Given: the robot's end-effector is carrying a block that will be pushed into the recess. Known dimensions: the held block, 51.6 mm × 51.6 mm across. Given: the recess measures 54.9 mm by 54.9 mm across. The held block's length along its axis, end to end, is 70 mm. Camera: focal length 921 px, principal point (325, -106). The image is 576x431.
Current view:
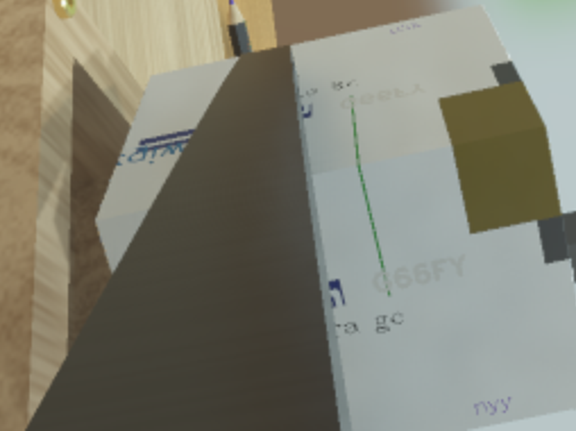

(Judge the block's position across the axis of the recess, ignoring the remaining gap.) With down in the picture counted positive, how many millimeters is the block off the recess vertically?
3 mm
